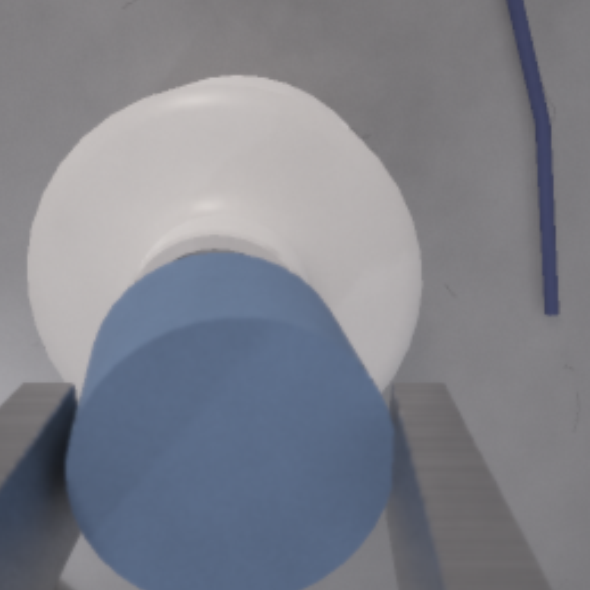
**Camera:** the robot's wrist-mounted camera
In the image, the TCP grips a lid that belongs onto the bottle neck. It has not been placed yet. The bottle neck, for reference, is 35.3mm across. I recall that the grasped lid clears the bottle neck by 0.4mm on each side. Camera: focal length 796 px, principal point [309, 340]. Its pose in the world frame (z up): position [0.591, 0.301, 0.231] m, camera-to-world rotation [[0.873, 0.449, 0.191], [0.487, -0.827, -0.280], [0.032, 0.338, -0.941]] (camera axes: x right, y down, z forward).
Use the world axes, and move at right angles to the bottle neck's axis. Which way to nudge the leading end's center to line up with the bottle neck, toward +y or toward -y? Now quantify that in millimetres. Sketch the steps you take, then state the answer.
Move to the right ≈ -2.3 mm, along [0.96, 0.27, 0.00]
Move away from the viewer ≈ -1.3 mm, along [0.27, -0.96, 0.00]
y: -2.3 × 0.27 + -1.3 × -0.96 = 0.6 mm
Answer: +y, 0.6 mm

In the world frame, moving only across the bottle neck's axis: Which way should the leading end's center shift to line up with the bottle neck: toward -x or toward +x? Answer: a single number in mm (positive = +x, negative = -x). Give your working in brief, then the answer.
Move to the right ≈ -2.3 mm, along [0.96, 0.27, 0.00]
Move away from the viewer ≈ -1.3 mm, along [0.27, -0.96, 0.00]
x: -2.3 × 0.96 + -1.3 × 0.27 = -2.6 mm
Answer: -2.6

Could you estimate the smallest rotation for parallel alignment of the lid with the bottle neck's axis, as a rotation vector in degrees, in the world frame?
[3, -7, 0]

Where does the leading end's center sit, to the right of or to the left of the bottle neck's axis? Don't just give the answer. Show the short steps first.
Leading end at [221, 376], bottle neck at [218, 326]
Gap along the axis ≈ 20.0 mm
Pushed straight on, it lands at [229, 335]
Its miss has a component of 12.6 px to the right
Scale that way ≈ 5.49 px/mm
Offset = 12.6 / 5.49 = 2.3 mm
Answer: right

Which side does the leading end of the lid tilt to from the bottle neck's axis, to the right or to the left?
left

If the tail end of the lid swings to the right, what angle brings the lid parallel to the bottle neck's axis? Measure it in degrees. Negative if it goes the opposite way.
-8

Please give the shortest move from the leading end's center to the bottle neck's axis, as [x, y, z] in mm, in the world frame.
[-2.6, 0.6, 0.0]

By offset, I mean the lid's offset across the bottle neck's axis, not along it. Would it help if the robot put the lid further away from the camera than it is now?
No

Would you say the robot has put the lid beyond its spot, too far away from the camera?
Yes

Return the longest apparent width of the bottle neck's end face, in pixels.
186 px

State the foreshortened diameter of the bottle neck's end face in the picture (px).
174 px

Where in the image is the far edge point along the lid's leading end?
[197, 487]

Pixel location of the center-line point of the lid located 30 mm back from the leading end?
[236, 470]

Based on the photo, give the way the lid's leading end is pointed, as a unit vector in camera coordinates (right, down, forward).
[-0.17, -0.35, 0.92]

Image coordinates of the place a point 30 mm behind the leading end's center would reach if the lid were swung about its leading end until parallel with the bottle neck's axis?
[203, 468]
